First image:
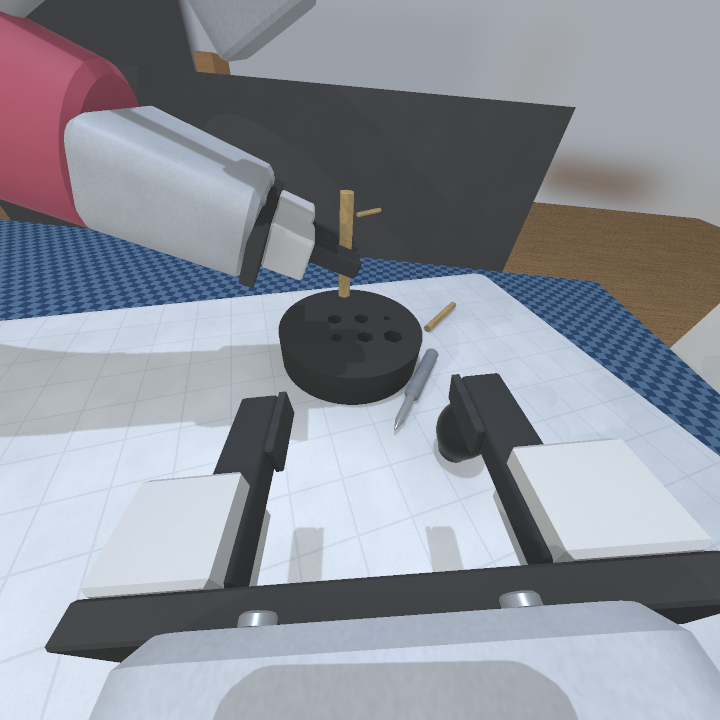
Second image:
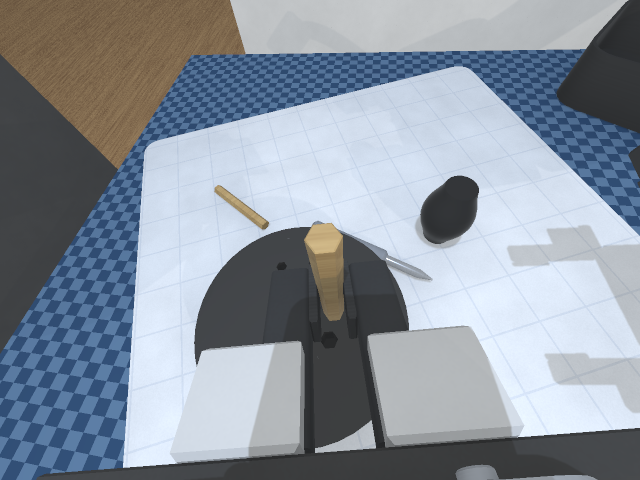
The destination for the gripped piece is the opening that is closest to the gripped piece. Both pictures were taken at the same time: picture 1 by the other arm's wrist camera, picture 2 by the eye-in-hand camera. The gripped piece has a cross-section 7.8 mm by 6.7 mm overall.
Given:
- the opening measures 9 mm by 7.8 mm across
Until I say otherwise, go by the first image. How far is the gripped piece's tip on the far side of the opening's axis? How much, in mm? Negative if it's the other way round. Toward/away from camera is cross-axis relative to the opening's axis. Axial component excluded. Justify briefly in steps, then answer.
Tip at (343, 294), opening at (336, 337)
Gap along the axis ≈ 38.6 mm
Pushed straight in, it lands at (342, 341)
Its miss has a component of 3.3 px to the near side
Scale that way ≈ 0.87 px/mm
Offset = 3.3 / 0.87 = 3.8 mm
Answer: -3.8

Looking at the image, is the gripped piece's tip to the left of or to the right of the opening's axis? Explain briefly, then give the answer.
Tip at (343, 294), opening at (336, 337)
Gap along the axis ≈ 38.6 mm
Pushed straight in, it lands at (342, 341)
Its miss has a component of 5.7 px right
Scale that way ≈ 1.36 px/mm
Offset = 5.7 / 1.36 = 4.2 mm
Answer: Right
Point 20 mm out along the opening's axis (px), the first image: (337, 315)
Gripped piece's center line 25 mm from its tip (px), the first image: (345, 256)
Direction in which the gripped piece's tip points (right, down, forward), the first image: [-0.07, 0.72, 0.69]
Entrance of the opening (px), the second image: (329, 339)
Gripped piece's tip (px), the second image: (333, 311)
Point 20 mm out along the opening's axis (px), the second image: (326, 332)
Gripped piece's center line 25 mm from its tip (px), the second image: (330, 290)
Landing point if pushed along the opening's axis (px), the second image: (336, 331)
